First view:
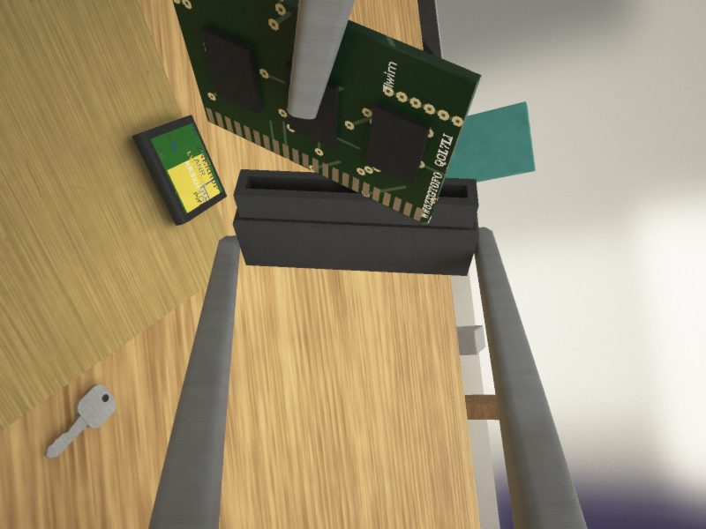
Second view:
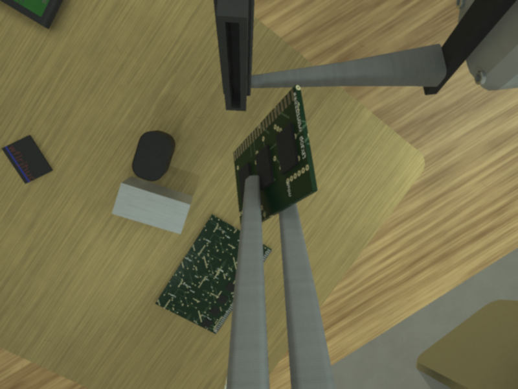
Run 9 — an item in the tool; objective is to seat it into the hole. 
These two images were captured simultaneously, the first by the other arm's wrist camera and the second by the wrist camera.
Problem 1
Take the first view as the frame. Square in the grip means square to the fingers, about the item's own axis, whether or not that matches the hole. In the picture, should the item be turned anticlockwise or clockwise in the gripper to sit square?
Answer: anticlockwise
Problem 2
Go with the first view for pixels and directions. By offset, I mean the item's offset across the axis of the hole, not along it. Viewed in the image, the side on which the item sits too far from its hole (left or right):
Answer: Left
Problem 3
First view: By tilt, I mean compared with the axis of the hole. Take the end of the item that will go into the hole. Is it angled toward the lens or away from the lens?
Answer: Away from the lens
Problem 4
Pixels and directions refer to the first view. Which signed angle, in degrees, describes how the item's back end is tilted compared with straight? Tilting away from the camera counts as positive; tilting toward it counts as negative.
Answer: -9°
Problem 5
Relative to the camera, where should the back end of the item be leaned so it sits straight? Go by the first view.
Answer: Away from the camera
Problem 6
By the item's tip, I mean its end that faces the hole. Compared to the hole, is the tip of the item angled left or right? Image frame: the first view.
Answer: Left.
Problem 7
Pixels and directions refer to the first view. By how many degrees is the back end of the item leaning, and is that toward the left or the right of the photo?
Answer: 3°, toward the right.
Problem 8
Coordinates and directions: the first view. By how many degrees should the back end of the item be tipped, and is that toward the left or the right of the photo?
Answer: 3°, toward the left.
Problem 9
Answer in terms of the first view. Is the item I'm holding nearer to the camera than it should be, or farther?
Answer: It's nearer than it should be.
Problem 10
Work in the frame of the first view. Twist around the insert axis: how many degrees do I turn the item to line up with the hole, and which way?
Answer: 24°, counterclockwise
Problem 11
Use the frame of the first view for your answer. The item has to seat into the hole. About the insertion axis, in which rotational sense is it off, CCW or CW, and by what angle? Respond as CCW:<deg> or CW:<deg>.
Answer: CW:24
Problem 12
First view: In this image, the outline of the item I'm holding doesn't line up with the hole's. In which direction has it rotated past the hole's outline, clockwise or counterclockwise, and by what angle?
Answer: Clockwise, 24°.
